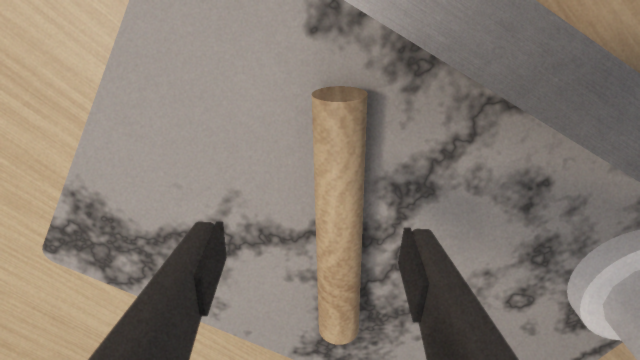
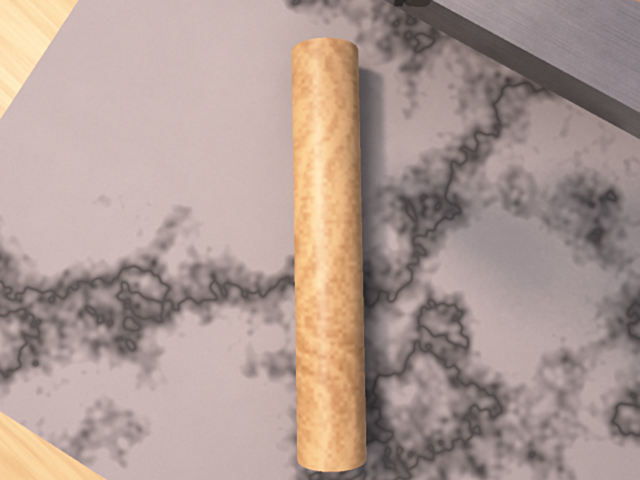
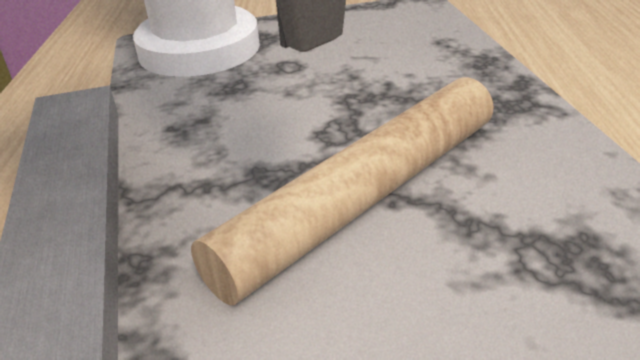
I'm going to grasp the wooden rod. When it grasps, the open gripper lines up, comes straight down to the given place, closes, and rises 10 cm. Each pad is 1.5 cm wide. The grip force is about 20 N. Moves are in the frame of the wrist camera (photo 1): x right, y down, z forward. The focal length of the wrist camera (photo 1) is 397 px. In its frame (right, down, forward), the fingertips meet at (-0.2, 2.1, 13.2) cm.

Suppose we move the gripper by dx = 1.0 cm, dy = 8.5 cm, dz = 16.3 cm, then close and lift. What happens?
It's held firmly, and lifts cleanly.

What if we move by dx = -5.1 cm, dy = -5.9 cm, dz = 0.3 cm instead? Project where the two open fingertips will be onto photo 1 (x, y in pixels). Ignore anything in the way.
(76, 64) and (248, 70)

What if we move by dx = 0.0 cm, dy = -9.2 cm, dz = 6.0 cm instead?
(255, 29) and (375, 34)

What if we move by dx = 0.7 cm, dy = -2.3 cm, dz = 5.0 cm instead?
(267, 173) and (394, 178)

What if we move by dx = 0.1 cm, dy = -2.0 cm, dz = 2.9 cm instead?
(243, 179) and (387, 184)
